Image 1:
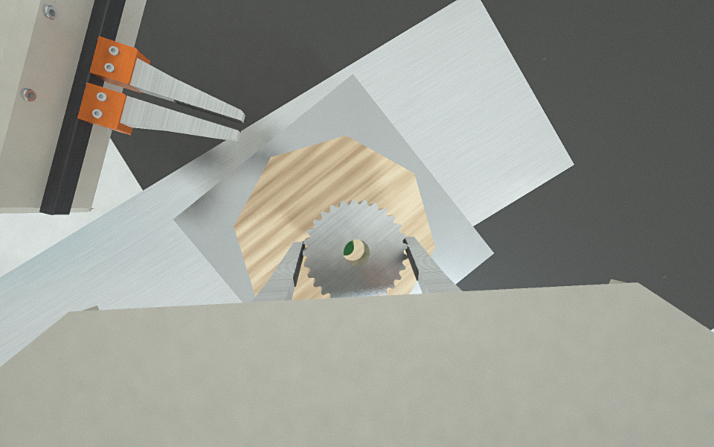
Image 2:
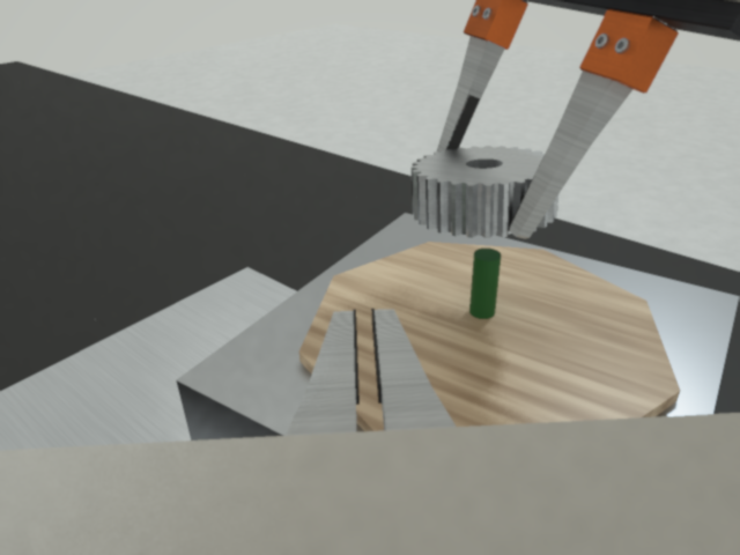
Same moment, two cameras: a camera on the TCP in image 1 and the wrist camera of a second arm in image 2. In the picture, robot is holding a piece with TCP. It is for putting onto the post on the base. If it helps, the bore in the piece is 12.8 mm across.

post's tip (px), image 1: (345, 247)
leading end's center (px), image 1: (352, 248)
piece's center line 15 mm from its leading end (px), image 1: (355, 252)
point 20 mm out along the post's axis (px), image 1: (345, 251)
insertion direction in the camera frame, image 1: [-0.02, -0.03, 1.00]
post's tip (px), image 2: (487, 254)
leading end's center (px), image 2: (483, 211)
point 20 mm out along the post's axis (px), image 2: (492, 204)
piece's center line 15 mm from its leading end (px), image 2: (484, 171)
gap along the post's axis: 15.9 mm
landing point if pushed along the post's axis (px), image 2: (480, 249)
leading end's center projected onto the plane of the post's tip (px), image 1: (352, 245)
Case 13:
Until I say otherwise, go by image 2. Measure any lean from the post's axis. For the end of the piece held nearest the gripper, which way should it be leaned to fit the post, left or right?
right
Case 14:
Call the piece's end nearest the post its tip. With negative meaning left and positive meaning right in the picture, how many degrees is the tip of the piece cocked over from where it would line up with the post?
3.6°
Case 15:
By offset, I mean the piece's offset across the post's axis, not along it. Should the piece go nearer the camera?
Yes
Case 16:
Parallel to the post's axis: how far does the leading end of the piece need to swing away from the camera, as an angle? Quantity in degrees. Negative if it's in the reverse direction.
+4.9
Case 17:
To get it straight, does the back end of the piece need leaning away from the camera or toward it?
Toward the camera
